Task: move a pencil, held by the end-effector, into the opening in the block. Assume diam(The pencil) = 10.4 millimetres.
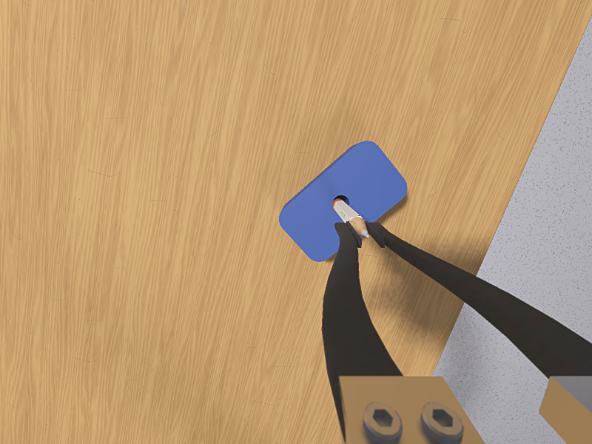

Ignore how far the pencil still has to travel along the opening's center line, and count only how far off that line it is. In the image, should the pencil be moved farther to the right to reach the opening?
Yes
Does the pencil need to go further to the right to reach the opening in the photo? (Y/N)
Y
